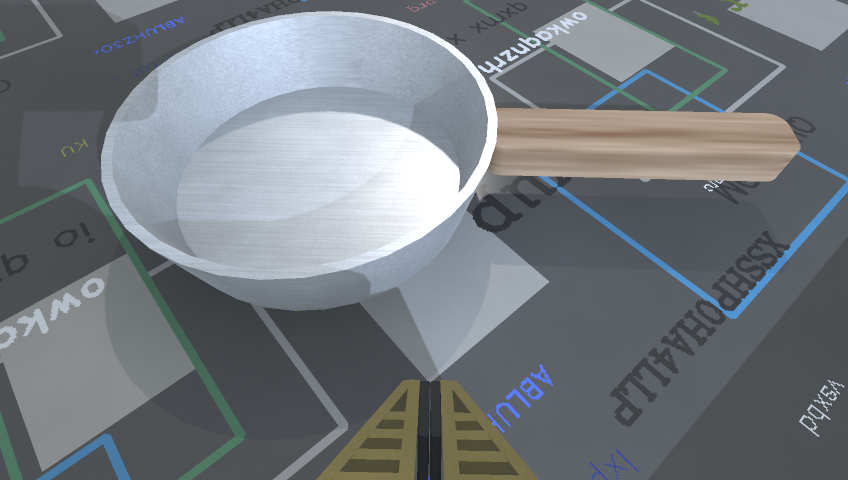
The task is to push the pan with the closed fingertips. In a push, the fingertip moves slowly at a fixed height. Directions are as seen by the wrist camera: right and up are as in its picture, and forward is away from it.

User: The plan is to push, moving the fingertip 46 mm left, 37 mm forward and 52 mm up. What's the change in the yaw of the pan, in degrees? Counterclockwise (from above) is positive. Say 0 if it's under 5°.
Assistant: -17

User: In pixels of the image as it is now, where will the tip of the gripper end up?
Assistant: (291, 207)

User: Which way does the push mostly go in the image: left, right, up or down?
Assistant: up

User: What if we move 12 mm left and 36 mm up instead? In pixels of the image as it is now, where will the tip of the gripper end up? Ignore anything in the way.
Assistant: (382, 258)

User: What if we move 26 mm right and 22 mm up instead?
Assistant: (533, 315)
